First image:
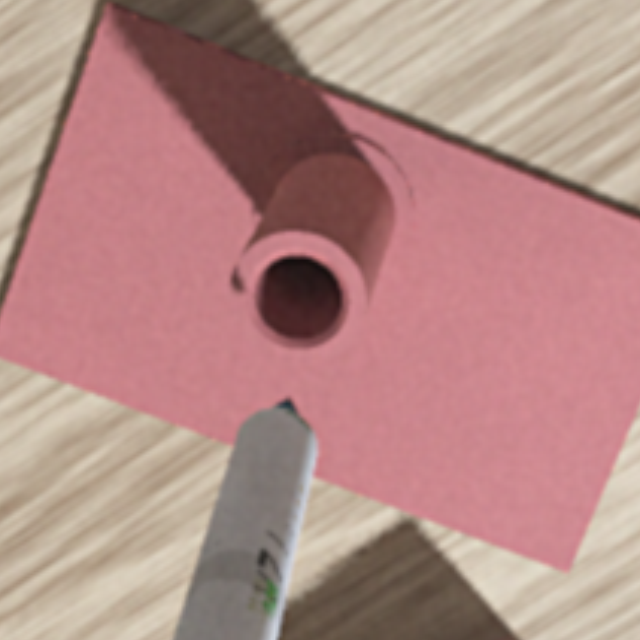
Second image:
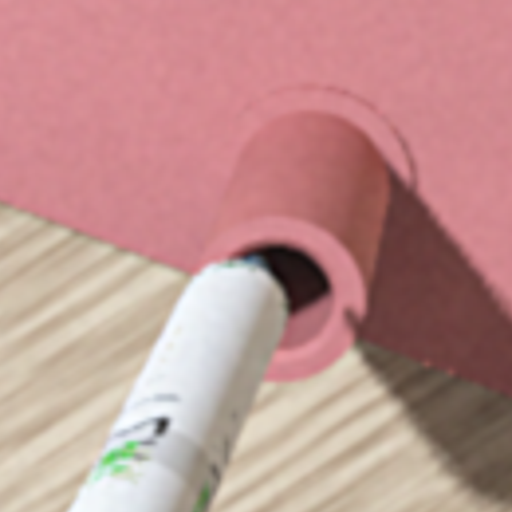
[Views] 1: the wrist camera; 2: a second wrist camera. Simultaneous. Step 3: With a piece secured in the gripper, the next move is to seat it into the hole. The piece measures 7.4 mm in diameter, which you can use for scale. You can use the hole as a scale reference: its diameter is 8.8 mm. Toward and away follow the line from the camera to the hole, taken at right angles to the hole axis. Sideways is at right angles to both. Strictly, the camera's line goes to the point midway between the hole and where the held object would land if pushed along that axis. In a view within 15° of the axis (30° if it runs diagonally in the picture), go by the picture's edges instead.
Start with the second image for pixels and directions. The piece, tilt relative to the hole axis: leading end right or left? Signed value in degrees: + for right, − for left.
2
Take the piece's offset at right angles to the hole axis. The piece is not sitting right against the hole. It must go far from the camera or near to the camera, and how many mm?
Far from the camera, by 6.3 mm.
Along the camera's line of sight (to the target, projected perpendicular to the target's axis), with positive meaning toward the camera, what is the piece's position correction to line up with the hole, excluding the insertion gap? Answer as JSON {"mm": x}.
{"mm": -6.3}
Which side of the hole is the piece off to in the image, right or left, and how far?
Left, 2.3 mm
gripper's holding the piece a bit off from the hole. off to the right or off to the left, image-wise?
to the left
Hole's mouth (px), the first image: (297, 299)
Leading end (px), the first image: (288, 401)
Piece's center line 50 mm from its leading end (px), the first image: (237, 590)
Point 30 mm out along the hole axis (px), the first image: (259, 387)
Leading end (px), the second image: (258, 260)
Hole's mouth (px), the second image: (277, 300)
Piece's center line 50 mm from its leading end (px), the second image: (156, 478)
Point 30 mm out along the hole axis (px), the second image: (241, 419)
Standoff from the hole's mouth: 12.3 mm
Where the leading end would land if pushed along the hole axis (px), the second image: (272, 217)
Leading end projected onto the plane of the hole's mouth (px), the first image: (302, 364)
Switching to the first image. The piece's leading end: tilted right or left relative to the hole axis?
Left
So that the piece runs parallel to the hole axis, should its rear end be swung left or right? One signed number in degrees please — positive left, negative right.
2
